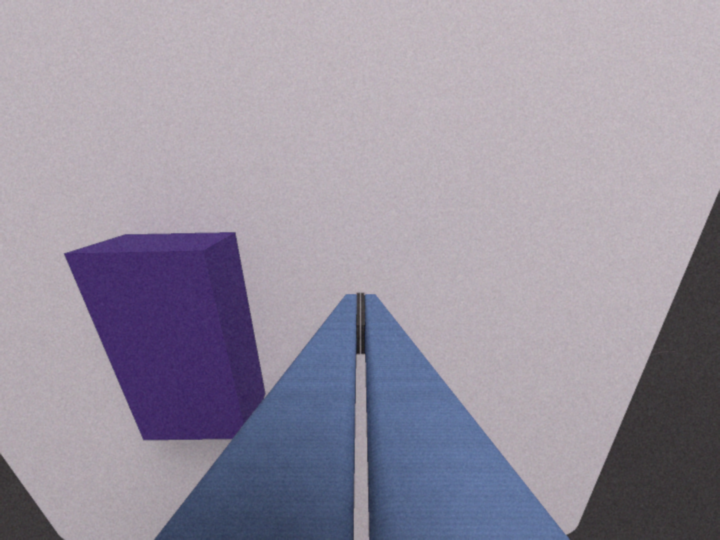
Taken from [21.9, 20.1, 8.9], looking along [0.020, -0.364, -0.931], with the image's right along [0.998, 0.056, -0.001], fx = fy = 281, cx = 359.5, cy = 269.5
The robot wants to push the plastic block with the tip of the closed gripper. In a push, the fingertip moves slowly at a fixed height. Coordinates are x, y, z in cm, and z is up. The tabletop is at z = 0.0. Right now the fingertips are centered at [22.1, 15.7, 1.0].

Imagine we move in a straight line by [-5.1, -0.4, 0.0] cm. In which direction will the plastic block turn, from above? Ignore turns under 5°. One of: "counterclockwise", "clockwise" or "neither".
counterclockwise

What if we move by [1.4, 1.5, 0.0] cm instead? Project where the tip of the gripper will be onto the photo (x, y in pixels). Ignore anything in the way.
[410, 265]

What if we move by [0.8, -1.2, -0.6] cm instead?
[379, 329]

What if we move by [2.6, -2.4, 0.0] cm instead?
[429, 370]
